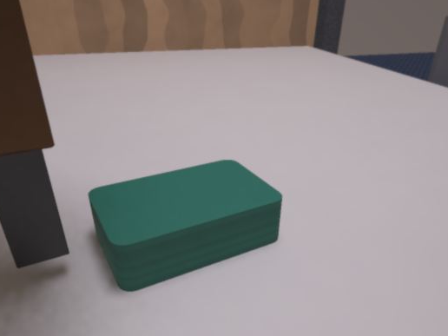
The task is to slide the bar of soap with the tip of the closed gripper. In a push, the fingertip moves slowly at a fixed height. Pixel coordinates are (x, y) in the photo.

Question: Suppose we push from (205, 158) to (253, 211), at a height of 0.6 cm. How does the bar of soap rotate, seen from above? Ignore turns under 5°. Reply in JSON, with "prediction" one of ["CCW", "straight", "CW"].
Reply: {"prediction": "CW"}
